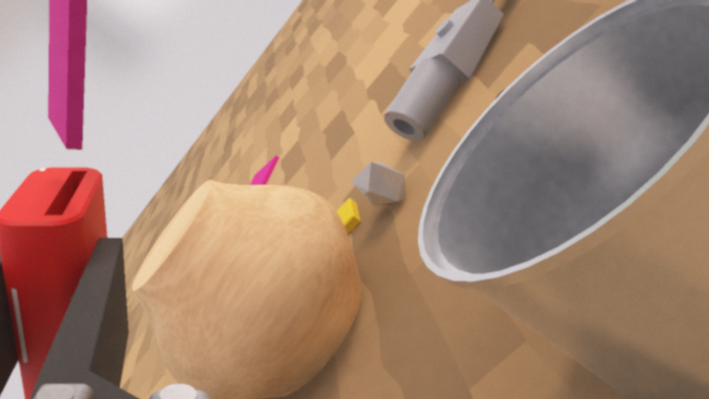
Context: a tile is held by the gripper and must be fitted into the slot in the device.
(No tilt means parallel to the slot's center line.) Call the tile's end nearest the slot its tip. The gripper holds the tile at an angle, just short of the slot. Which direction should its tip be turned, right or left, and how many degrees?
Right, 7 degrees

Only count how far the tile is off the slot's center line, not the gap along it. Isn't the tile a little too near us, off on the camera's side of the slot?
No

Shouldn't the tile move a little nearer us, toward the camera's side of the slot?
Yes

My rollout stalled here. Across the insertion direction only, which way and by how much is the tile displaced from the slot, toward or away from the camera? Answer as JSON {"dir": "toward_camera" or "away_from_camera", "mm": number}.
{"dir": "away_from_camera", "mm": 2.3}
